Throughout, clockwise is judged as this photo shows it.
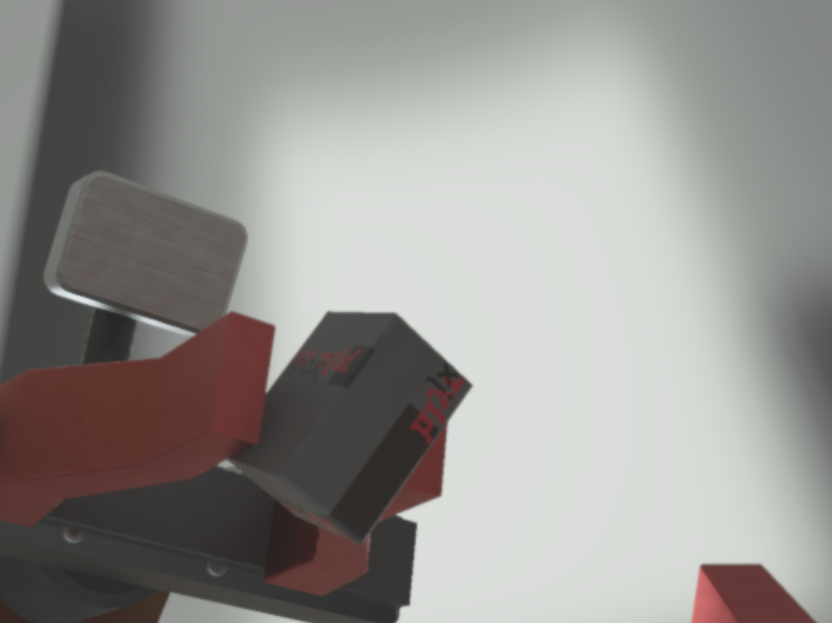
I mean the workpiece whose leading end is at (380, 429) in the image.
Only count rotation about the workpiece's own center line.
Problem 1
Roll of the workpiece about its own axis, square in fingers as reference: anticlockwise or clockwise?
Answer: Clockwise
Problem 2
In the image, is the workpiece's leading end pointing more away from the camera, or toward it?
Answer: Toward
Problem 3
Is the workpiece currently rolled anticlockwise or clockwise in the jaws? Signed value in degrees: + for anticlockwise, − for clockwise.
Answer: -22
